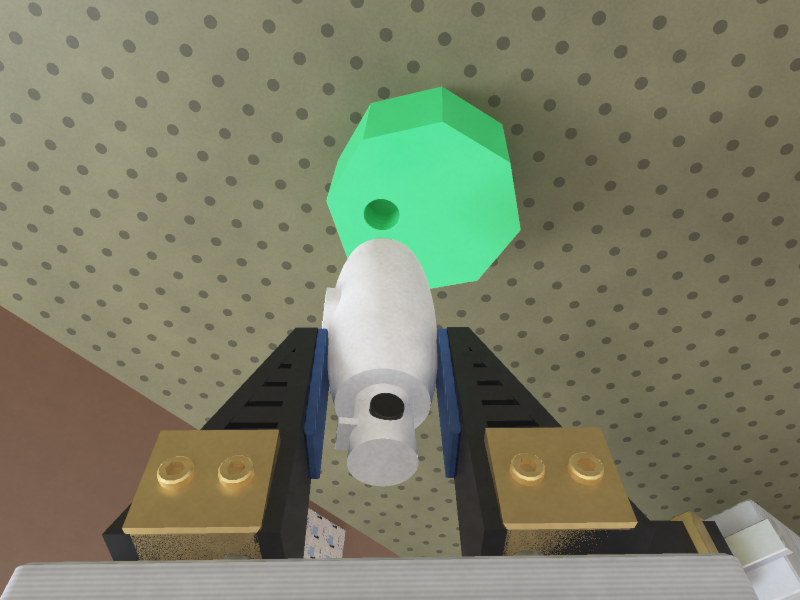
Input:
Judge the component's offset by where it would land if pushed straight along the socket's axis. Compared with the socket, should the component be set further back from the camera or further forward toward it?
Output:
Further back

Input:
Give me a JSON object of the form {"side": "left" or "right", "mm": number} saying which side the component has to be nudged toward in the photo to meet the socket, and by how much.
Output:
{"side": "left", "mm": 1.5}

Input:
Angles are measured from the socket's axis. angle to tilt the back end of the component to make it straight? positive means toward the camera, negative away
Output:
-3.9°

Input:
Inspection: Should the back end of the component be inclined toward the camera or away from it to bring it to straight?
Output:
The back end should be inclined 3.9° away from the camera.

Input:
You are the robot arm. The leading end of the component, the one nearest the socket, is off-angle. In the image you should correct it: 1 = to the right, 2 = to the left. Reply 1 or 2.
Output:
1

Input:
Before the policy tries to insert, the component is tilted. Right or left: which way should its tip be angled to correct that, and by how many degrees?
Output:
Right, 3.7 degrees
